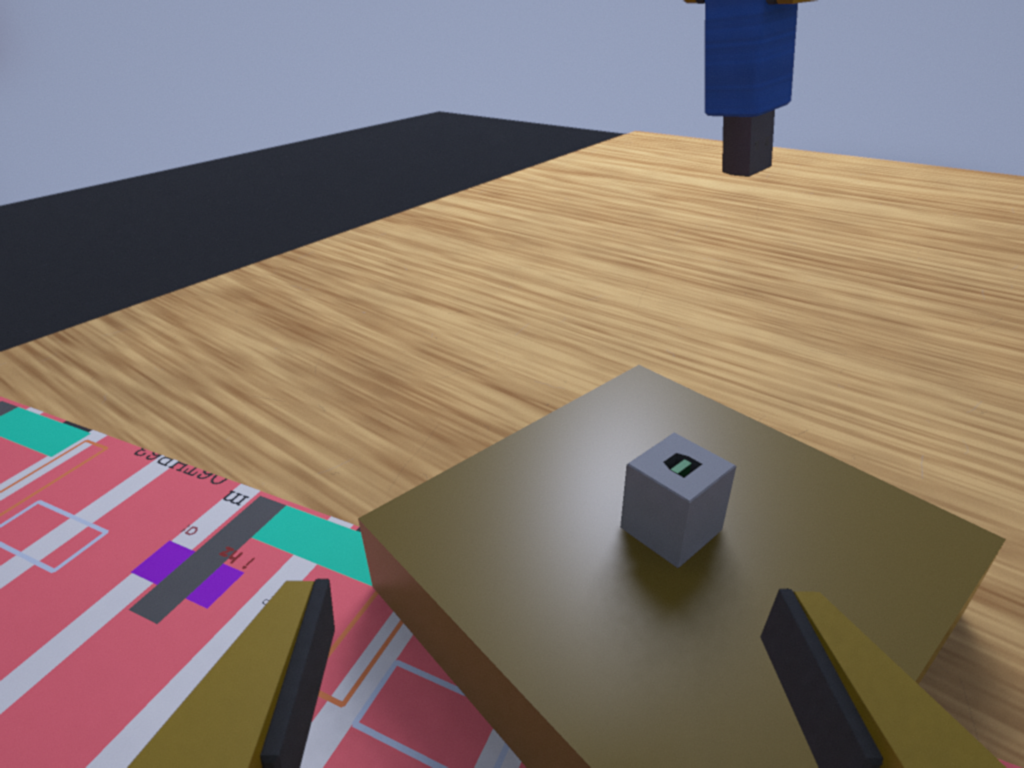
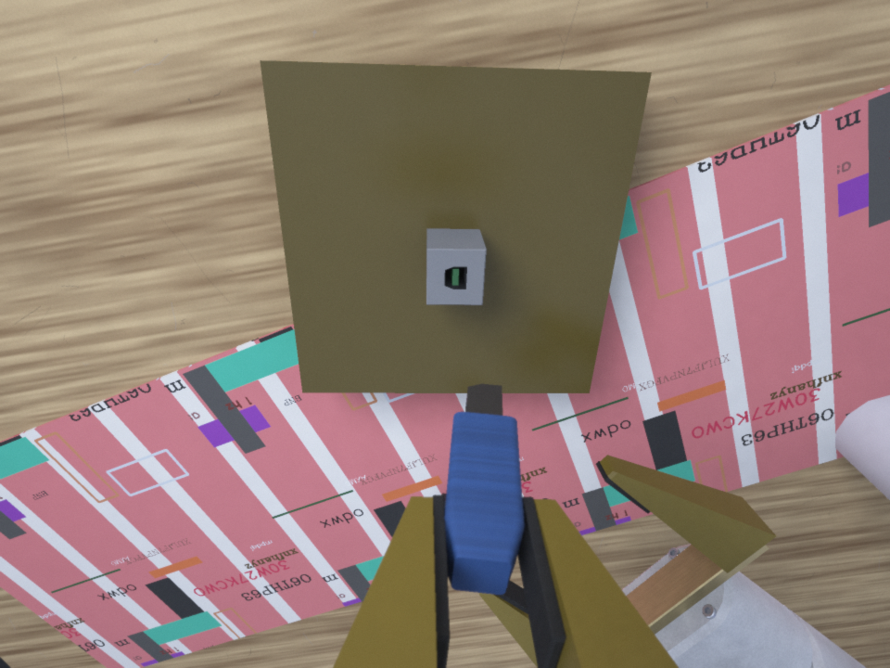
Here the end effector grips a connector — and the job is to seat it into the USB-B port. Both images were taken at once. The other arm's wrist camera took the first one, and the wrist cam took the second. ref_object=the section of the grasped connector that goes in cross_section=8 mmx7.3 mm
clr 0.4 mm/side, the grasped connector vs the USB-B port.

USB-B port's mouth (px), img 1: [681, 464]
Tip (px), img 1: [744, 170]
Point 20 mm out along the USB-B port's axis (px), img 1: [691, 404]
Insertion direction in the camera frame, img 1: [0.02, 0.84, 0.54]
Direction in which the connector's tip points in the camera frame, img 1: [0.15, 0.84, 0.51]
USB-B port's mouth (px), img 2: [455, 278]
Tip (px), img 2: [483, 397]
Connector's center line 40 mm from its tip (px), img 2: [480, 564]
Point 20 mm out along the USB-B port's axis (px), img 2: [458, 300]
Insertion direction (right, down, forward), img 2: [-0.03, -0.47, 0.88]
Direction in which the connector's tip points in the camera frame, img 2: [0.07, -0.54, 0.84]
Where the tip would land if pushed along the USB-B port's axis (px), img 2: [460, 269]
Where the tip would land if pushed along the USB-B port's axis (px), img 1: [693, 461]
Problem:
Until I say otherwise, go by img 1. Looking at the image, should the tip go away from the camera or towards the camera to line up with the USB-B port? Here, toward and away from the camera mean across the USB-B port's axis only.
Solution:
Towards
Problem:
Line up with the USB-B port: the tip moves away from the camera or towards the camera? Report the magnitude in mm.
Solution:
Towards, 2 mm
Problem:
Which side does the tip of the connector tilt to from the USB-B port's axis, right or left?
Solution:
Right
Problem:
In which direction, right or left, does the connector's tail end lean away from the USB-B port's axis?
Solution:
Left
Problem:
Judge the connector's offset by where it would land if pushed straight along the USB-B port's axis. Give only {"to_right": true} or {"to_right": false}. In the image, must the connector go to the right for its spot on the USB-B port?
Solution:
{"to_right": false}
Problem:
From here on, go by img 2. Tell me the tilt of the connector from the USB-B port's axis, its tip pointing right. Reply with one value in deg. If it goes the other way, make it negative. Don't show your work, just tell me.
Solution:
7
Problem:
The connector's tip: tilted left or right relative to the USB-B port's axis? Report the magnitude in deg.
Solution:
Right, 7°
